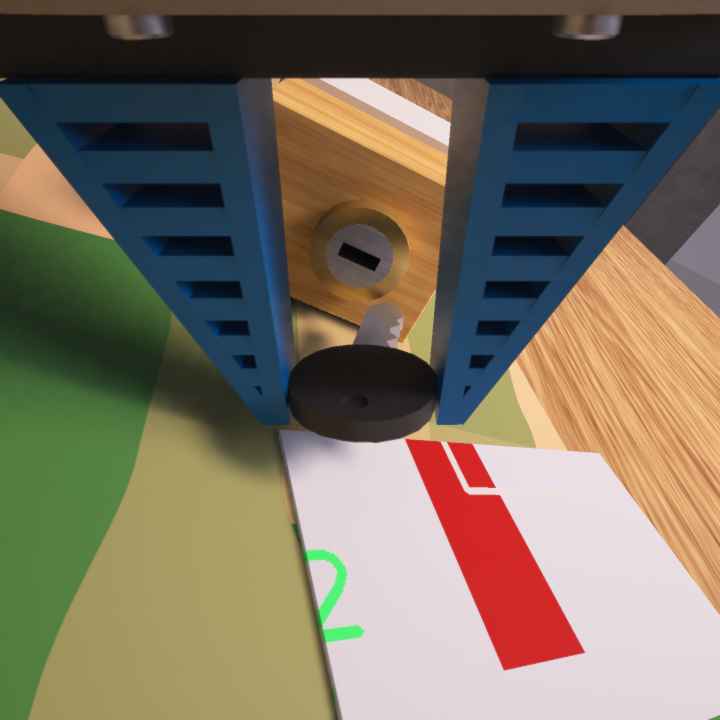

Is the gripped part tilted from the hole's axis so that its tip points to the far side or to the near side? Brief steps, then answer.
If it were straight, the gripped part would be seen about 30° from end-on
It's seen about 24° from end-on
Its back end leans 30 - 24 = 6° to the near side, so its tip points to the far side
Answer: Far side
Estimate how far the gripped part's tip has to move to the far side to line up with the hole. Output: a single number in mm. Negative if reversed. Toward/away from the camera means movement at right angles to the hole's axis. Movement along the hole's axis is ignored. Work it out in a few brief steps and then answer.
Tip at [389, 308], hole at [359, 257]
Gap along the axis ≈ 2.3 mm
Pushed straight in, it lands at [389, 303]
Its miss has a component of 44.6 px to the far side
Scale that way ≈ 4.19 px/mm
Offset = 44.6 / 4.19 = 10.6 mm
Answer: -10.6
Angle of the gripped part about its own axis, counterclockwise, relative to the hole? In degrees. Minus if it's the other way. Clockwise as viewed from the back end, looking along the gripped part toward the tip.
+25
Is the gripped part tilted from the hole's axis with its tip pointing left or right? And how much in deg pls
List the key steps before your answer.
Tip at [389, 308]
30 mm back along its center line: [366, 377]
If it were straight, that would be at [388, 396]
The difference has a component of 23.6 px left
At about 5.94 px/mm, that's 23.6 / 5.94 = 4.0 mm
Its back end leans asin(4.0 / 30) = 8° that way, so its tip points right
Answer: 8 degrees right
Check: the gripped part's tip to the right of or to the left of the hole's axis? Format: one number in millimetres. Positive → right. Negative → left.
+7.2
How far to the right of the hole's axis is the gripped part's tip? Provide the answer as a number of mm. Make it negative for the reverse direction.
+7.2
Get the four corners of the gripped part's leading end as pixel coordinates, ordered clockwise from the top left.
[384, 302], [395, 303], [394, 315], [383, 314]
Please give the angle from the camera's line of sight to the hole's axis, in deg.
24
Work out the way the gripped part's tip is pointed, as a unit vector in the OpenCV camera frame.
[0.17, -0.47, 0.86]
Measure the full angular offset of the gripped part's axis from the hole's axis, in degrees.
10
